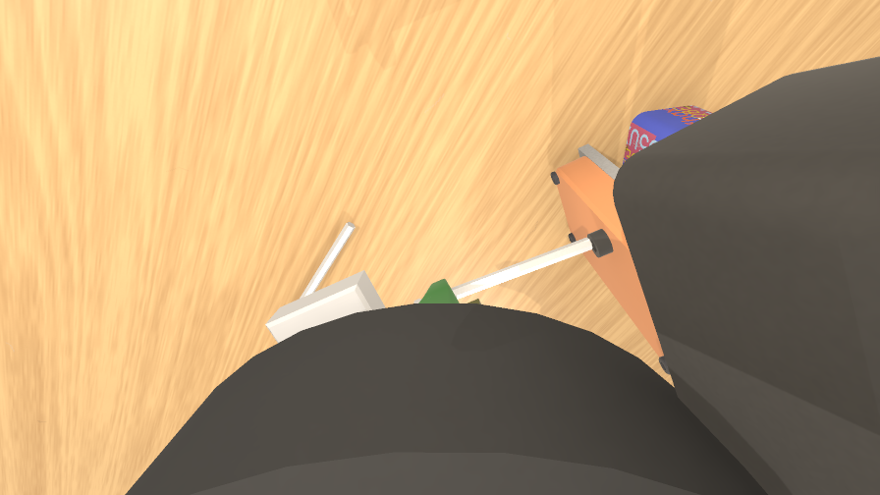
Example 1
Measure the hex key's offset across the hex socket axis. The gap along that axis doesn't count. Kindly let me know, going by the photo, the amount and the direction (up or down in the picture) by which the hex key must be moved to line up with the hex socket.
Down, 1.4 mm

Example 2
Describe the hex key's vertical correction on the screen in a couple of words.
Move it down

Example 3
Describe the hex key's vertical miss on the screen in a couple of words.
Too far up

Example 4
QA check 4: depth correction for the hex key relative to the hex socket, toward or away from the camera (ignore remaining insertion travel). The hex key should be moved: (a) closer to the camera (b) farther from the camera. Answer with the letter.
b

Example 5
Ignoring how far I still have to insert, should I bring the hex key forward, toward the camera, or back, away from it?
I should bring it back.

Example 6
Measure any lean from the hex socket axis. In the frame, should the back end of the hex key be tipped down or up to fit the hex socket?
down

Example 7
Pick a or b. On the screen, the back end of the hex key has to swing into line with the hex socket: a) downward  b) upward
a
